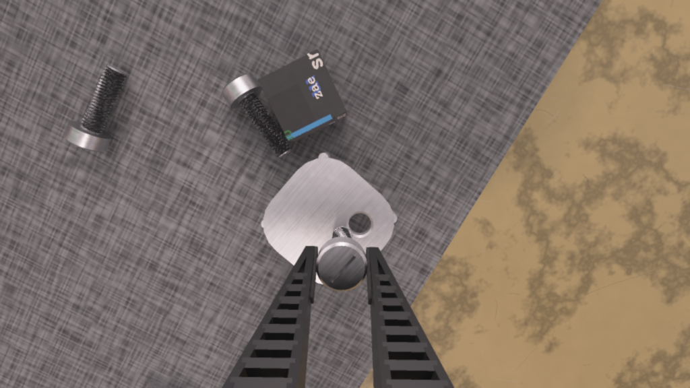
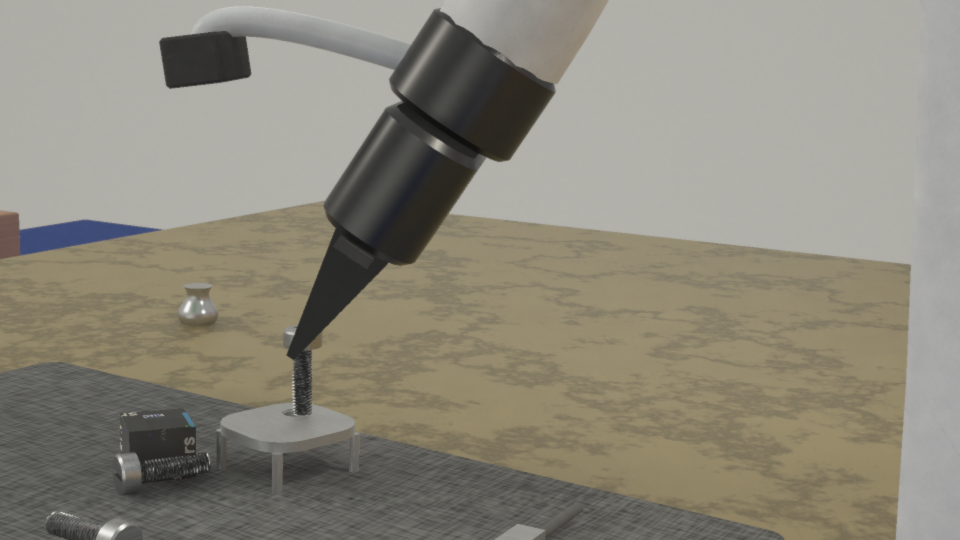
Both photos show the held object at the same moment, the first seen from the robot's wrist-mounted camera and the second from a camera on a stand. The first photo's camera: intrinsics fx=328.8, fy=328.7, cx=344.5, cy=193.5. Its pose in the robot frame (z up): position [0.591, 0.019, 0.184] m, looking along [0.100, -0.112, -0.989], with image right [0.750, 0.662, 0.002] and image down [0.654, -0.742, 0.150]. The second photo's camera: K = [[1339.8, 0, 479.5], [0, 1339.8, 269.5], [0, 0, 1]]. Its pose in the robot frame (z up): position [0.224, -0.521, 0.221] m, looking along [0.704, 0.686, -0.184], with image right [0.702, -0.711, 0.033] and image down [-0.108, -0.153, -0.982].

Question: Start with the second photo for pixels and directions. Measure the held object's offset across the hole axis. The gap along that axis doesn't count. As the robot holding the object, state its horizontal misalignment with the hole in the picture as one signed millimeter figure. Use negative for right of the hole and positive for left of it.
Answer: -3.5 mm
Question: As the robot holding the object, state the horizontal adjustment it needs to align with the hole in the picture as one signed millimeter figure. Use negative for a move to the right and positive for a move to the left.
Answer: +3.5 mm
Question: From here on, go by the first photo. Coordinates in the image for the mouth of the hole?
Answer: (359, 224)
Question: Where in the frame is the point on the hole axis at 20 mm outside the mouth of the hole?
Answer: (362, 235)
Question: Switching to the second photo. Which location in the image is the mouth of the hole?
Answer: (295, 412)
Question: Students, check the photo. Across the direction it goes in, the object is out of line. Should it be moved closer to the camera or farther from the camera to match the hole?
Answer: Farther
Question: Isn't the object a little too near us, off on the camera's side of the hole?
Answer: Yes
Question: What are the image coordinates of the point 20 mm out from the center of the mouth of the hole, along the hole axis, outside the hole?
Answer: (295, 373)
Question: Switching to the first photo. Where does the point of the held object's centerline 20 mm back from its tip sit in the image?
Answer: (342, 248)
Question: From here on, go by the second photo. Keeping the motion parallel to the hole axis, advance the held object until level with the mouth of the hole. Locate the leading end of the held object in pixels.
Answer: (302, 418)
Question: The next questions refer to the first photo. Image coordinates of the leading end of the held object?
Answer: (342, 235)
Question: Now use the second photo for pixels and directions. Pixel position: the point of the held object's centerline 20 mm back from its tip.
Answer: (302, 374)
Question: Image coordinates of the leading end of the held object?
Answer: (302, 414)
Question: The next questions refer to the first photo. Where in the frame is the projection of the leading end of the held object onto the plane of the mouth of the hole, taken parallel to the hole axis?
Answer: (342, 234)
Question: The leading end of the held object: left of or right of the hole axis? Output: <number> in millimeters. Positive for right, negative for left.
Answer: -8.8
